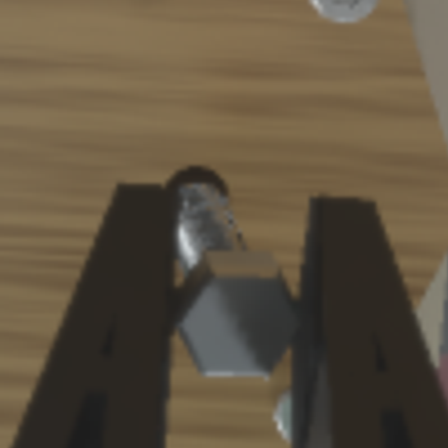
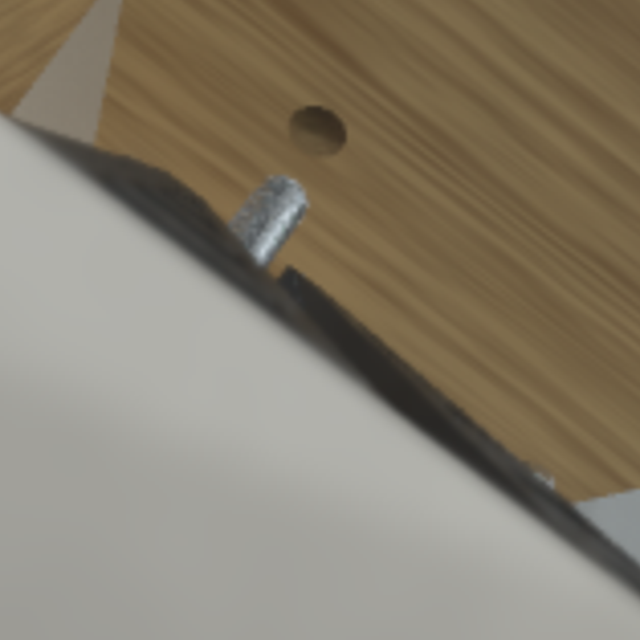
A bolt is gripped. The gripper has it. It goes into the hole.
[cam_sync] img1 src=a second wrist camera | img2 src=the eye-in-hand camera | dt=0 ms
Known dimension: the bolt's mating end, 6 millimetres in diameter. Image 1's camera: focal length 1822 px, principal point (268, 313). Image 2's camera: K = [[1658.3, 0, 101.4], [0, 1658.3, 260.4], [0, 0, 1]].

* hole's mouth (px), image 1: (195, 200)
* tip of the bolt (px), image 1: (195, 212)
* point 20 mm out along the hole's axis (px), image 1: (195, 242)
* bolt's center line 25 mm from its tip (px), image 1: (235, 310)
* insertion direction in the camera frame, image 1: [-0.04, -0.25, 0.97]
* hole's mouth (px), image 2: (317, 132)
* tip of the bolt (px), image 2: (282, 199)
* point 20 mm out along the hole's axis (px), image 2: (270, 229)
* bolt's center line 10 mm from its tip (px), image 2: (253, 237)
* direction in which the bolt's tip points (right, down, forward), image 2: [0.38, -0.42, 0.82]
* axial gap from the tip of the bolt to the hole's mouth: 12.7 mm
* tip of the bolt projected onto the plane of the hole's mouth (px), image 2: (311, 139)
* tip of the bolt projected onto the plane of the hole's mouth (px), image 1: (195, 187)
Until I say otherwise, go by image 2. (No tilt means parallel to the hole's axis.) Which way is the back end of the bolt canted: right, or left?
It's canted left.
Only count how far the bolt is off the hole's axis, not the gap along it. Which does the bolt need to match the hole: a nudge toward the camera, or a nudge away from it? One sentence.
It needs a nudge toward the camera.
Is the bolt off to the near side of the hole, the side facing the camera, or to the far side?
far
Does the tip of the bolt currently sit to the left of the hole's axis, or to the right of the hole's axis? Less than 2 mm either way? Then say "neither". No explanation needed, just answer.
neither
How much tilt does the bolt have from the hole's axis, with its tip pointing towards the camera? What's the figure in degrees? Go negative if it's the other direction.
-8
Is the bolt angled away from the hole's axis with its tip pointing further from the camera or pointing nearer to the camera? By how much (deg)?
further, 8 deg
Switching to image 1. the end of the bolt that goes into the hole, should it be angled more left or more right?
right
